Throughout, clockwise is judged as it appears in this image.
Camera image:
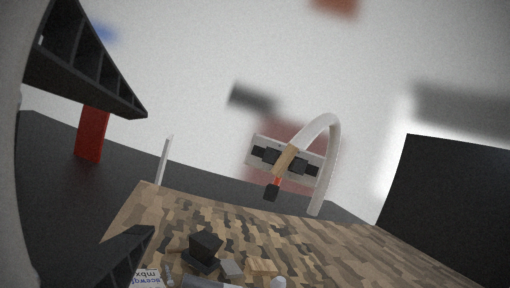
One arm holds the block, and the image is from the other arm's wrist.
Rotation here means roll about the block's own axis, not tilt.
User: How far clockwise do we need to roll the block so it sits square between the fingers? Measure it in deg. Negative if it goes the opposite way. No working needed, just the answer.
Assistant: -14
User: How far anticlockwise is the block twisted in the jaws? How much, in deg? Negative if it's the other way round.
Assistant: -14
